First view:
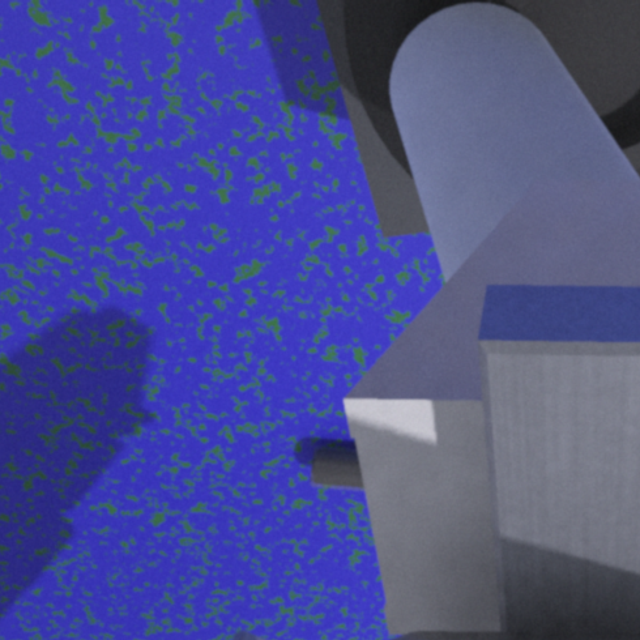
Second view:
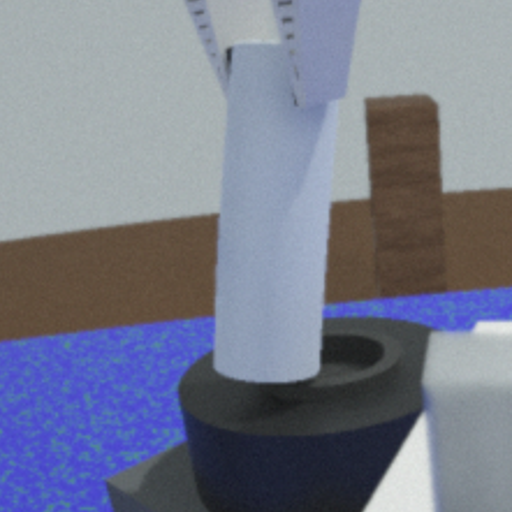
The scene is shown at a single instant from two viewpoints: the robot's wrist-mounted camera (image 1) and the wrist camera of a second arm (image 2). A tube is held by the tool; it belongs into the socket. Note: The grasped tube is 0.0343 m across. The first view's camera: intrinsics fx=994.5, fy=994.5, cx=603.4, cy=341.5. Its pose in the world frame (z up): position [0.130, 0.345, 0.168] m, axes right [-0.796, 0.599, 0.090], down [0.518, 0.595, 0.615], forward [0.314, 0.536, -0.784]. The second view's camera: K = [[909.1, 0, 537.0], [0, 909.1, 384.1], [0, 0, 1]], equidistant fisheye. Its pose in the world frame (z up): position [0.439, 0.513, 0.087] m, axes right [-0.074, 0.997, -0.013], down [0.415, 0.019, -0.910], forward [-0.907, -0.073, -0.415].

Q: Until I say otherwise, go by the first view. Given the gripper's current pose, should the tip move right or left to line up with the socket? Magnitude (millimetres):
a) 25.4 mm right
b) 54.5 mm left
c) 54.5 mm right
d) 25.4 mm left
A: a
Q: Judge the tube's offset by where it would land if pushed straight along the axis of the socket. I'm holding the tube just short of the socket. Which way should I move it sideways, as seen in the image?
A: Right.
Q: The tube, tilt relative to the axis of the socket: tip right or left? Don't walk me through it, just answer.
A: left
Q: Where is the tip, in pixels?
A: (475, 87)
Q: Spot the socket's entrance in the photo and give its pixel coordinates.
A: (599, 67)
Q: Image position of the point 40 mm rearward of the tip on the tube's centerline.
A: (519, 179)
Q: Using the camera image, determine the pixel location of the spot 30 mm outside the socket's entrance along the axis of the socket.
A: (613, 132)
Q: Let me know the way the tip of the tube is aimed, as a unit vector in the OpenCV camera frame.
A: [-0.29, -0.59, 0.76]
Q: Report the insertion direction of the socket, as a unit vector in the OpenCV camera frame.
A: [-0.09, -0.61, 0.78]
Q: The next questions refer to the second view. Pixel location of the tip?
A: (266, 367)
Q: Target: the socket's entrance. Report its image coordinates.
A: (327, 355)
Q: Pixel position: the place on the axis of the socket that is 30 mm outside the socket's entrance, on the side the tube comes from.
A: (319, 271)
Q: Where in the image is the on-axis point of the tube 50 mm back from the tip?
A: (274, 211)
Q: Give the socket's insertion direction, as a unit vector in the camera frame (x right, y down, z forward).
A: [0.01, 0.91, 0.41]
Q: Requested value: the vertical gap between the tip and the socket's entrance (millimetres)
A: 4.7 mm
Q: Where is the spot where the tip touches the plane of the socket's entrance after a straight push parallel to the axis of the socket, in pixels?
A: (268, 380)
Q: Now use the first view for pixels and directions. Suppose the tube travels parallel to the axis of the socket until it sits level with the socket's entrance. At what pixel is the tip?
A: (476, 78)
